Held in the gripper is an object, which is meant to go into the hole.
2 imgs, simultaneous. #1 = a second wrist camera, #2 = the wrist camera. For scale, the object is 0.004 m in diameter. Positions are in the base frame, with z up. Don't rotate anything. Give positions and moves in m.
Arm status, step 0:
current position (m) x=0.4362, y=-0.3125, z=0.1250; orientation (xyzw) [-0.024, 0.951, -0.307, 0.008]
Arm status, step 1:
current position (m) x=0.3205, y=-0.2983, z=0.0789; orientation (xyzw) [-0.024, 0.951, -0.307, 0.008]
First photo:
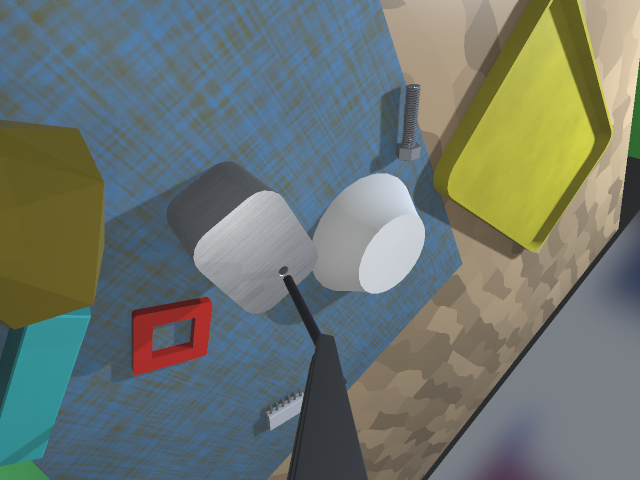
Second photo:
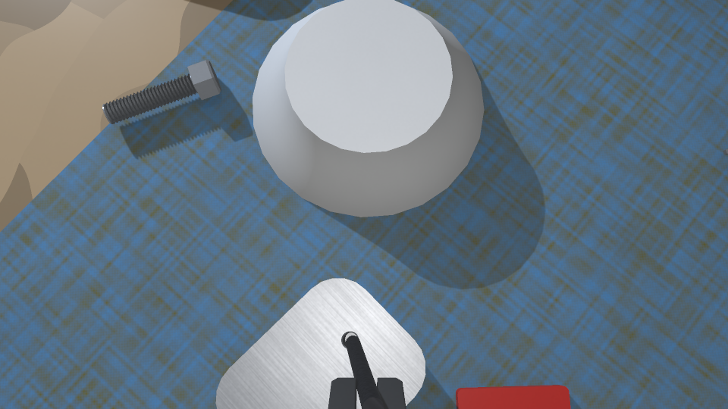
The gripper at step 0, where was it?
x=0.4362, y=-0.3125, z=0.1250

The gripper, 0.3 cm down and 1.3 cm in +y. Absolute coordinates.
x=0.3205, y=-0.2853, z=0.0759
